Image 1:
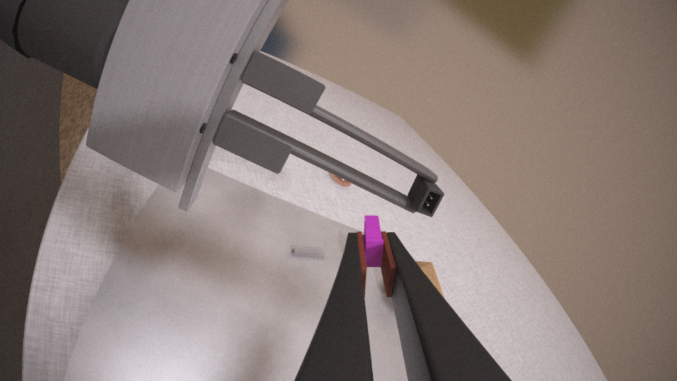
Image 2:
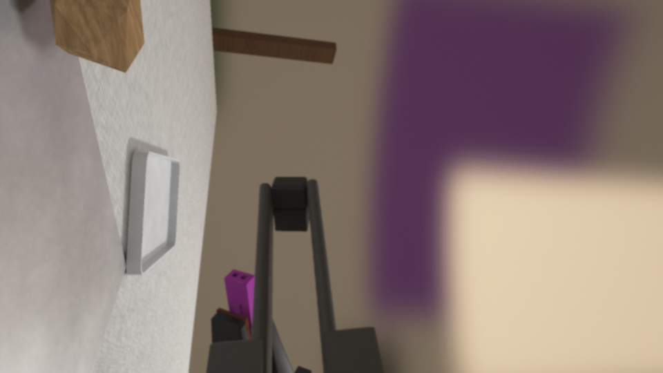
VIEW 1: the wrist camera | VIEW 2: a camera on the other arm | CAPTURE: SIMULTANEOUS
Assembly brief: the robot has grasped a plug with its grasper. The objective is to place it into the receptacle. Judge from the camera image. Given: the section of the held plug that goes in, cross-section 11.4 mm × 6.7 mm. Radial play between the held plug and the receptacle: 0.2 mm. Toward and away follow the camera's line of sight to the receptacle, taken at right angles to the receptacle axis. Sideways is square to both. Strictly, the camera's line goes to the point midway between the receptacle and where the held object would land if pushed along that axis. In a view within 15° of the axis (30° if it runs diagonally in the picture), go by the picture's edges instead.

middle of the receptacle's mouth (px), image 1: (430, 202)
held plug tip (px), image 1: (370, 225)
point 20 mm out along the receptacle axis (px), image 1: (442, 220)
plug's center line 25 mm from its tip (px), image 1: (373, 252)
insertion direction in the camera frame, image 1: [0.00, -0.37, 0.93]
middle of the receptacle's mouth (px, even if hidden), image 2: (292, 225)
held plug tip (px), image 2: (239, 276)
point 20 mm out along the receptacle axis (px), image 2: (295, 258)
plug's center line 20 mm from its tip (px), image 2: (244, 311)
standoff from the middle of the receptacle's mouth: 8 mm
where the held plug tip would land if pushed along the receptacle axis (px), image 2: (237, 262)
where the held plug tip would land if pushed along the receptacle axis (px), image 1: (369, 218)
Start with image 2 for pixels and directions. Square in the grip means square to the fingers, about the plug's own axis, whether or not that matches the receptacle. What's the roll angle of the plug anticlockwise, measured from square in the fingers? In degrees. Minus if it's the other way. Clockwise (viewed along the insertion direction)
0
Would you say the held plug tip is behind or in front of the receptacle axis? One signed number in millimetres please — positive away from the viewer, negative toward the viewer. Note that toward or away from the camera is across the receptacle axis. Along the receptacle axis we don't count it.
-21
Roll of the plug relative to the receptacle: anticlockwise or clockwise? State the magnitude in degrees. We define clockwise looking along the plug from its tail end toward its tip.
anticlockwise, 21°
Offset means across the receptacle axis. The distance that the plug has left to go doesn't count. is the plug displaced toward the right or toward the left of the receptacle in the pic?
toward the left
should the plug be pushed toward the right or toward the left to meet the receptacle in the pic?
toward the right
